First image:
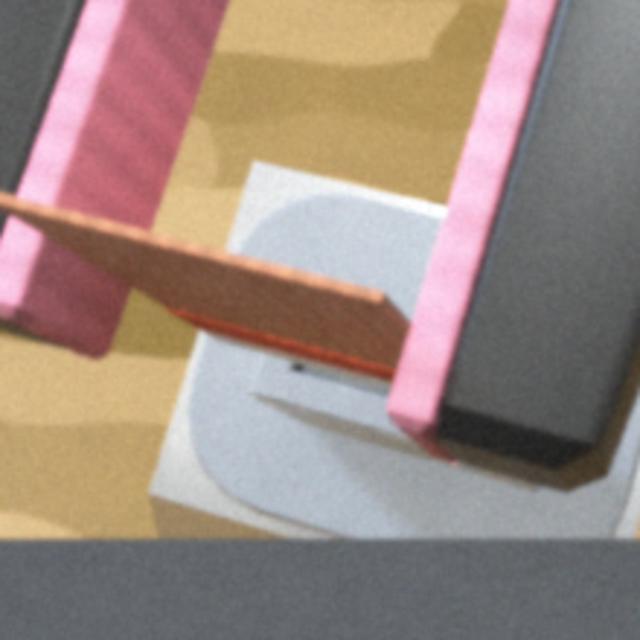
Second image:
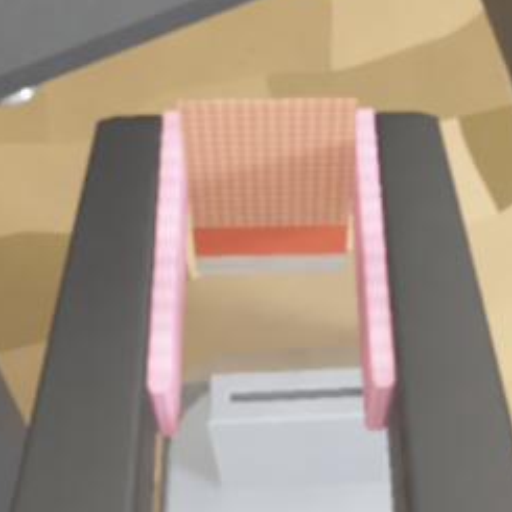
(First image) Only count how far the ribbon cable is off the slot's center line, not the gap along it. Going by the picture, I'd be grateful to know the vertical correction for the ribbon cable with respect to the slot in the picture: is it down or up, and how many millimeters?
Up, 2.5 mm

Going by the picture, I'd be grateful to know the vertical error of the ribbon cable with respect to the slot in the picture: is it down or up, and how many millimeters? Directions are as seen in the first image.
Down, 2.5 mm

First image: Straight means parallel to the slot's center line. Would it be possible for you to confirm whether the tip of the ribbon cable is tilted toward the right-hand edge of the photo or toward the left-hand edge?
It is tilted toward the right-hand edge.

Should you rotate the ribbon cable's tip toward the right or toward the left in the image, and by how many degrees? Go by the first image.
Toward the left, 3°

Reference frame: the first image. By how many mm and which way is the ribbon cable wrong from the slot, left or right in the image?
1.2 mm right

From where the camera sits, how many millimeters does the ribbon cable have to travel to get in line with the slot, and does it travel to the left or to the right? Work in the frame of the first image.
1.2 mm, to the left

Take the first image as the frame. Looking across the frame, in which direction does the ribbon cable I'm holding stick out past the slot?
To the right.
